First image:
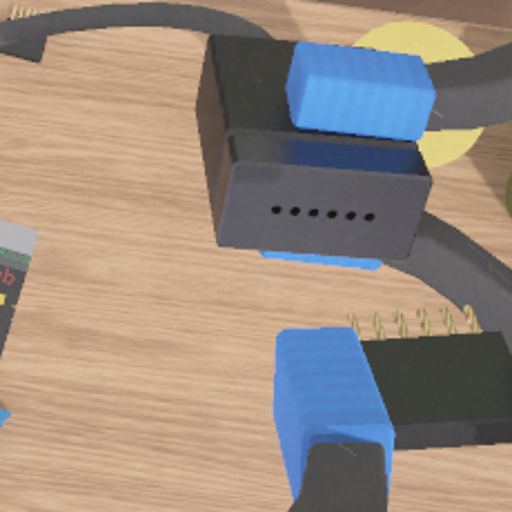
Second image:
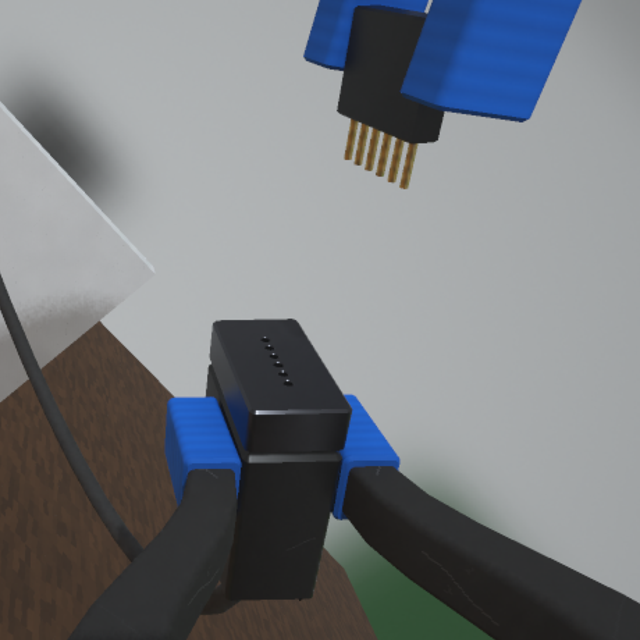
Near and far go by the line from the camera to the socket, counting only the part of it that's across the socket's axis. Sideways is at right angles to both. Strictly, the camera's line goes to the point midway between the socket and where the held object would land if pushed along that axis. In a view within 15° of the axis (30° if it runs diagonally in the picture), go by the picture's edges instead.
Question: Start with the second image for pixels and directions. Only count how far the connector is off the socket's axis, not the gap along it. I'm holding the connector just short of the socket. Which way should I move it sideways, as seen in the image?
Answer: Left.
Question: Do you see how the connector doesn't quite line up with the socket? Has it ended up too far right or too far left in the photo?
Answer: It's ended up too far right.
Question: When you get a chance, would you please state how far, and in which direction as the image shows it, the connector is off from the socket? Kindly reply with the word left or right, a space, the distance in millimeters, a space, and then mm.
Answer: right 9 mm
